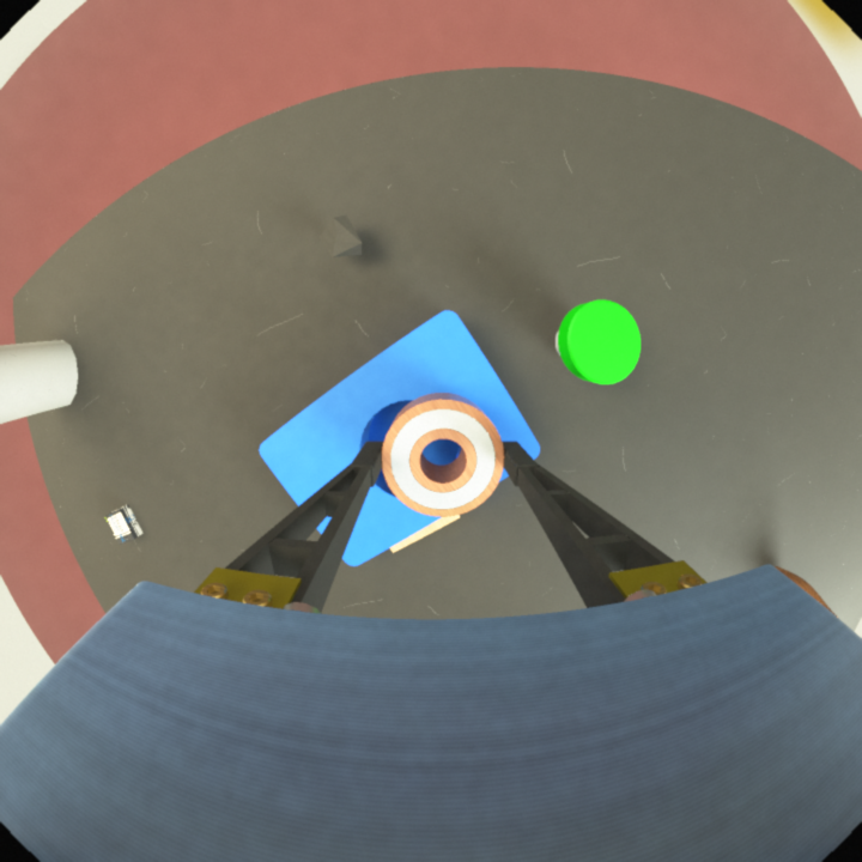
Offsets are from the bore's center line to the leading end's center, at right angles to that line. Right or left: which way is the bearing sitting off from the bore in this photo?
right
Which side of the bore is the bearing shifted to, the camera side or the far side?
The camera side, 5 mm.
